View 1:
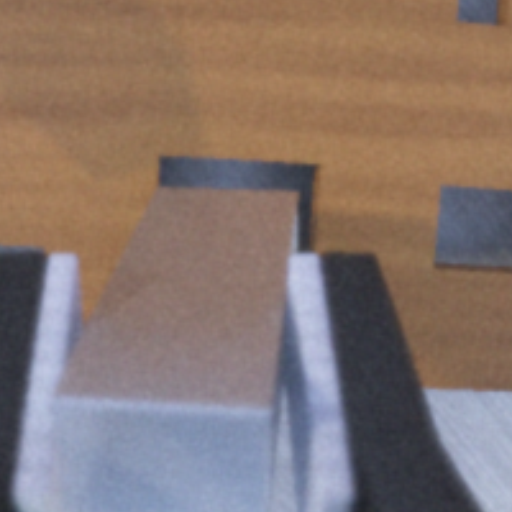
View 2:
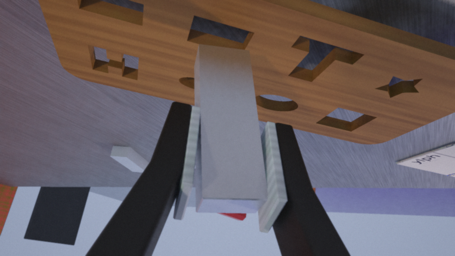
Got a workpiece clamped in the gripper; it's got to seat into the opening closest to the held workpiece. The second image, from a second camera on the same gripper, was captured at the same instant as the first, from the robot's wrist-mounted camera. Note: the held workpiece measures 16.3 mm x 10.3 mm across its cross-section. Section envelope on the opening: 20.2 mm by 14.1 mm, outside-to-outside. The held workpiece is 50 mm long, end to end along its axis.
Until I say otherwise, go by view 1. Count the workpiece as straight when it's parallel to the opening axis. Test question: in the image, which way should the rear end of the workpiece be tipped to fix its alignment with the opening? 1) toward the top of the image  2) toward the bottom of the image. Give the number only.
1
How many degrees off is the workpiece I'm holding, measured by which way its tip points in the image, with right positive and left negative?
8.0°
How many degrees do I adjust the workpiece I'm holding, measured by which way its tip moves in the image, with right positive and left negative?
-8.0°
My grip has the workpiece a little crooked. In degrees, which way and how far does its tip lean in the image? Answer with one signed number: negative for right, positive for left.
-8.0°
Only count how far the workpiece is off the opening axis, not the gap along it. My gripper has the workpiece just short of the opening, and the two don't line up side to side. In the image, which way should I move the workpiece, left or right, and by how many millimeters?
Right, 1.6 mm
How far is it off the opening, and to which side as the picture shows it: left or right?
1.6 mm to the left
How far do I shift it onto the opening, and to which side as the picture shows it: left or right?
1.6 mm to the right
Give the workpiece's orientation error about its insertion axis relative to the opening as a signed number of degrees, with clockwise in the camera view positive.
-2.9°
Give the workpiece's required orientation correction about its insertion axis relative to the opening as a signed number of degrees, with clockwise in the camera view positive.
2.9°
